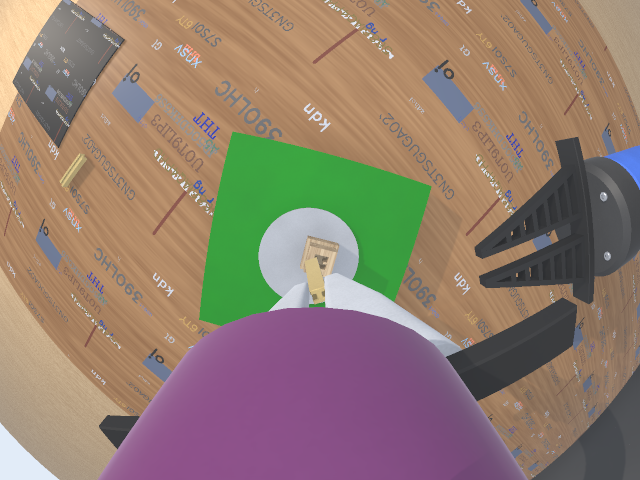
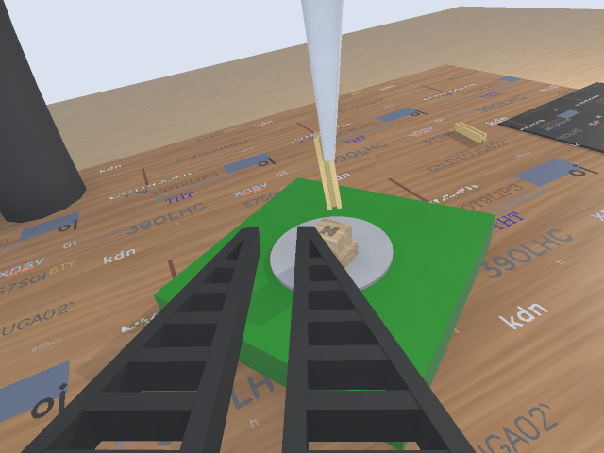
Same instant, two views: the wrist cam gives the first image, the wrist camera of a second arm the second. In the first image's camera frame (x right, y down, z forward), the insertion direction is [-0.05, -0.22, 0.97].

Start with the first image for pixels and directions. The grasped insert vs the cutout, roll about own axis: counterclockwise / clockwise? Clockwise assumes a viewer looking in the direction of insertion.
counterclockwise
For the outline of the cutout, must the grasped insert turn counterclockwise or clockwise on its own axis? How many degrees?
clockwise, 32.7°
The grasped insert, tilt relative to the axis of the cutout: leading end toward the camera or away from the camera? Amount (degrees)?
toward, 3.1°
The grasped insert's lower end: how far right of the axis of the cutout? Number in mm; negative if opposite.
-4.9
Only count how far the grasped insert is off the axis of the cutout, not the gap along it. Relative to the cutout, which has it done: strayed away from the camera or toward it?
toward
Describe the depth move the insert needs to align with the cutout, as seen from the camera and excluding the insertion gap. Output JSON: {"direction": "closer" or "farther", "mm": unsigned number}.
{"direction": "farther", "mm": 3.3}
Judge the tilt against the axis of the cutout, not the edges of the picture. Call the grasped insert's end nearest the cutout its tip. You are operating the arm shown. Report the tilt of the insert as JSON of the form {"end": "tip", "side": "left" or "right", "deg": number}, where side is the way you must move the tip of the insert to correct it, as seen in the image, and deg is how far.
{"end": "tip", "side": "right", "deg": 3.0}
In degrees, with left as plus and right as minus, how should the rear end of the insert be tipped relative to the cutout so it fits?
+3.0°
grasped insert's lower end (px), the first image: (312, 264)
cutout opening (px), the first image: (320, 262)
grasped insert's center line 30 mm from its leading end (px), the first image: (317, 286)
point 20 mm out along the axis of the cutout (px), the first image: (322, 273)
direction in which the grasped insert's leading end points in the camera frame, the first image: [-0.11, -0.27, 0.96]
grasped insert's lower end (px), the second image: (334, 205)
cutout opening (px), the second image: (328, 230)
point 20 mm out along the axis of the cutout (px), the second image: (325, 197)
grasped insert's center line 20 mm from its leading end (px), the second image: (328, 172)
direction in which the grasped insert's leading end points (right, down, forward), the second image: [0.20, 0.78, 0.59]
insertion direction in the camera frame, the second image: [0.14, 0.81, 0.56]
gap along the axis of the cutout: 12.1 mm
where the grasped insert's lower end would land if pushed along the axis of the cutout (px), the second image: (336, 224)
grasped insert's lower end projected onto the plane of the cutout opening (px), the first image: (311, 258)
